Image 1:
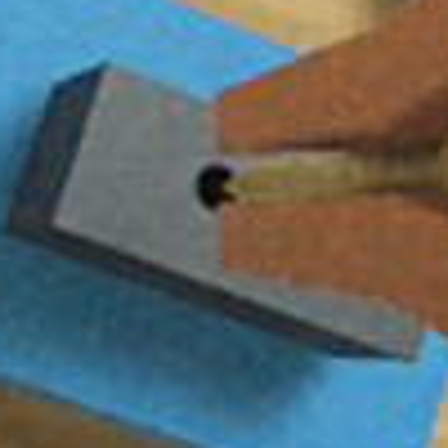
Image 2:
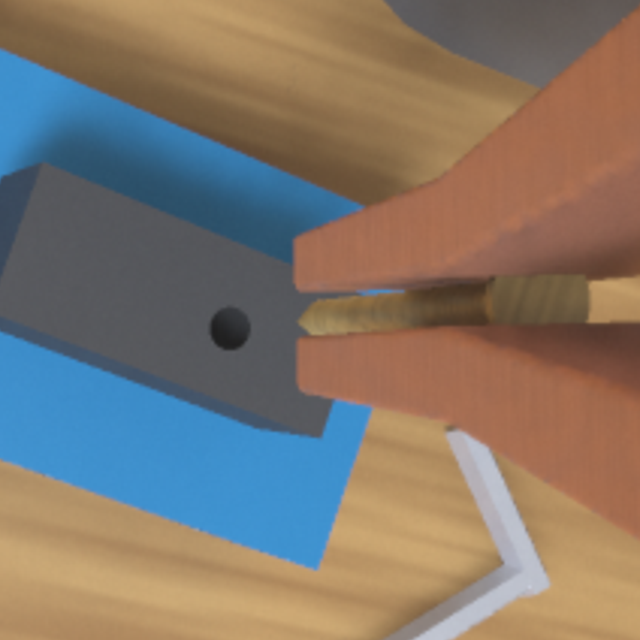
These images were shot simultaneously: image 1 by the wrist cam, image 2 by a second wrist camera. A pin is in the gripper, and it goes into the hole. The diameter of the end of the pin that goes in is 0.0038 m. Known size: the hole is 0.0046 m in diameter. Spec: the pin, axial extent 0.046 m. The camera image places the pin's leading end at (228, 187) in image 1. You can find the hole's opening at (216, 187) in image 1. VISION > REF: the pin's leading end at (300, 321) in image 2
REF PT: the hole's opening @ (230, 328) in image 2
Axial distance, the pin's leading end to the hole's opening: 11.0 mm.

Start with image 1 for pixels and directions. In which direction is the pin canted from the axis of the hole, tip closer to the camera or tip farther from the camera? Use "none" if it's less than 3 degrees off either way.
none

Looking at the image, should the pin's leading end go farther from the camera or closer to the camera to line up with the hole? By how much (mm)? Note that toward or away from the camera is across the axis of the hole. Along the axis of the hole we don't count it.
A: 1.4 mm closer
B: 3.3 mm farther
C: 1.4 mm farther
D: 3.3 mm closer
B

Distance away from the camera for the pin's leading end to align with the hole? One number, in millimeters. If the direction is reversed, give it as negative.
3.3

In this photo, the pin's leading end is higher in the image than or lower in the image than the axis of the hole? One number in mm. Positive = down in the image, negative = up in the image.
0.2
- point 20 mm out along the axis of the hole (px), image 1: (304, 171)
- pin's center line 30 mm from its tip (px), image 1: (388, 173)
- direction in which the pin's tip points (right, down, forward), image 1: [-0.30, 0.02, 0.95]
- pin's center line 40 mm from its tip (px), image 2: (499, 303)
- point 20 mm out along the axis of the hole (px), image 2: (306, 329)
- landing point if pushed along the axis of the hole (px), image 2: (258, 321)
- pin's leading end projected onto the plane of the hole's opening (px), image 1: (184, 195)
